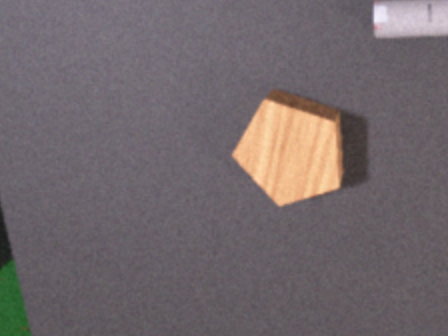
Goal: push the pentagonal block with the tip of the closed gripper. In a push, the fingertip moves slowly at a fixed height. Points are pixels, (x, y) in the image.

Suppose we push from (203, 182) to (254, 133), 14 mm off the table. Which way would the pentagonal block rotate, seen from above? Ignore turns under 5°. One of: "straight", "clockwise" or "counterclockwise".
clockwise
